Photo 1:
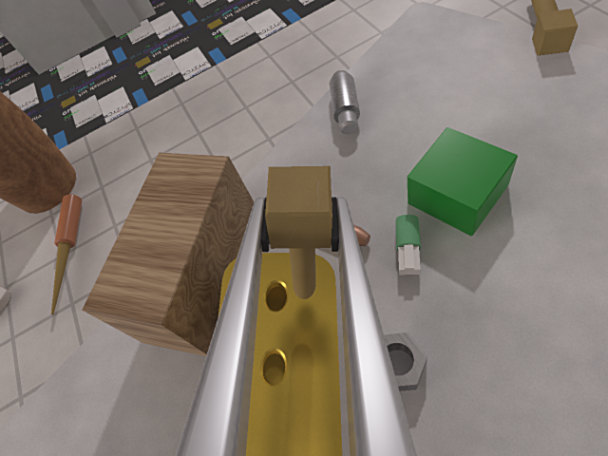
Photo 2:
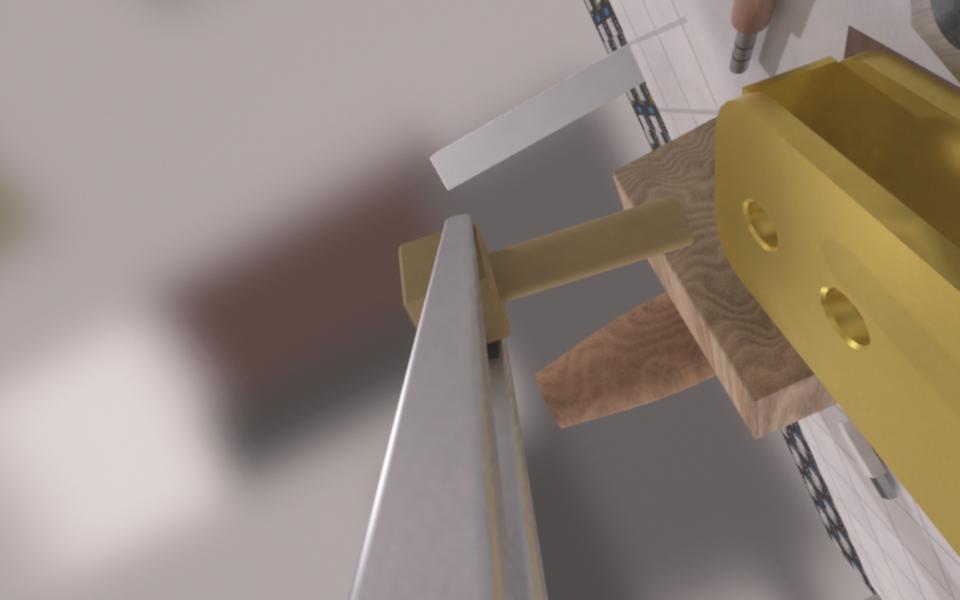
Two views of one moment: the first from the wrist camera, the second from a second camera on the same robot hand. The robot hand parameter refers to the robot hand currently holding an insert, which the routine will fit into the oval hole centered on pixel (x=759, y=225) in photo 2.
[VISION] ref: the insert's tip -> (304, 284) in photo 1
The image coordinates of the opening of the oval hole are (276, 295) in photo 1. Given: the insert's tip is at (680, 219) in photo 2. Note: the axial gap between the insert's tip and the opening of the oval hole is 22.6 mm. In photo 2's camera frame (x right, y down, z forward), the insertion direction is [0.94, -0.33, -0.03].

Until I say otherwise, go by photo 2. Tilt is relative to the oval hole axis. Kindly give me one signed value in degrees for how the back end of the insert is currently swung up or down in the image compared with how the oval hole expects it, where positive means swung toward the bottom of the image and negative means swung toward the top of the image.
-2°

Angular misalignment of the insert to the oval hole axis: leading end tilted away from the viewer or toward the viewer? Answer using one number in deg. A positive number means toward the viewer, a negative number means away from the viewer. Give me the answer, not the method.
3

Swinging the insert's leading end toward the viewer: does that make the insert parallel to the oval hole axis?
No

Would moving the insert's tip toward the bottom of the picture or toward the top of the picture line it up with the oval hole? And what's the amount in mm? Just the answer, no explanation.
Down, 7.8 mm

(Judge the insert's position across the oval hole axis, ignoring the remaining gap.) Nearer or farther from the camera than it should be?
nearer

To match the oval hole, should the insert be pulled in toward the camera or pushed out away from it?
Pushed out
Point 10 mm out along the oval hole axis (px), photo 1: (274, 287)
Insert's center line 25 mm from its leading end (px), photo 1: (302, 255)
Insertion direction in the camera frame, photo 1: [0.02, 0.51, 0.86]
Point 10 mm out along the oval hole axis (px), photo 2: (722, 238)
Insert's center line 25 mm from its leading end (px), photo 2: (579, 251)
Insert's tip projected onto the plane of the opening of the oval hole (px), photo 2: (770, 188)
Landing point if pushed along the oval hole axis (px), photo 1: (305, 302)

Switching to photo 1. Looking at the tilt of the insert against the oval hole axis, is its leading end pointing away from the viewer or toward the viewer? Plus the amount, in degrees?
Toward, 4°

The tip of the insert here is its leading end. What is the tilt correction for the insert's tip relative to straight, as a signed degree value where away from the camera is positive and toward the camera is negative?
+4°
